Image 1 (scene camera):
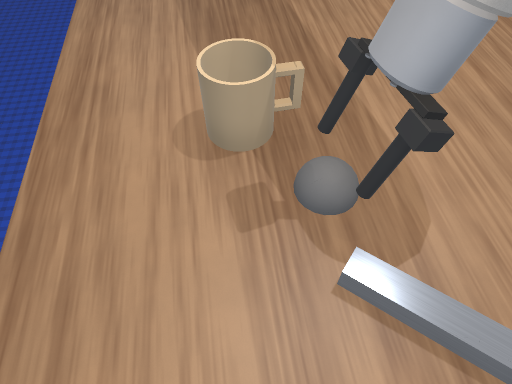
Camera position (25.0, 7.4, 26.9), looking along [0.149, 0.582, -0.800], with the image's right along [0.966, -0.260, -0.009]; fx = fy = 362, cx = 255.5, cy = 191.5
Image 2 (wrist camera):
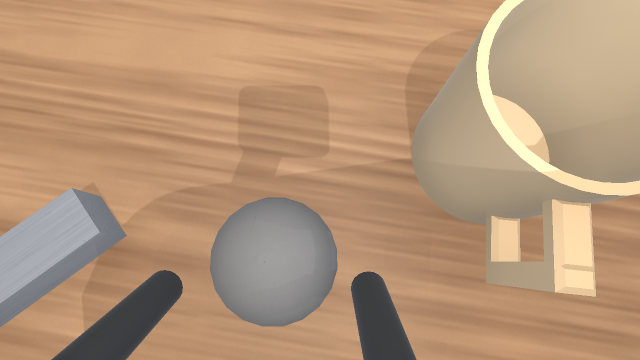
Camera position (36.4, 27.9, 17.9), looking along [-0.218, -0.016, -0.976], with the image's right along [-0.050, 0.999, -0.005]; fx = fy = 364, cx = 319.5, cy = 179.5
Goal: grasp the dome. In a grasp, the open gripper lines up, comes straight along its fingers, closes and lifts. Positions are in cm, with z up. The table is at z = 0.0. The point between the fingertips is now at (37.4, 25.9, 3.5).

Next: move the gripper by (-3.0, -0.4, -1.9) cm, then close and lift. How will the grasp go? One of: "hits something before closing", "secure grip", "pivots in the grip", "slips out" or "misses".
slips out

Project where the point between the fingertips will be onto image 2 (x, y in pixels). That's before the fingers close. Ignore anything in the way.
(269, 215)

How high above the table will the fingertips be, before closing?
1.6 cm

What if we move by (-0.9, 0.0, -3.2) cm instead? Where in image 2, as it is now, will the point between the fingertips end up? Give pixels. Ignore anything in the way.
(278, 263)
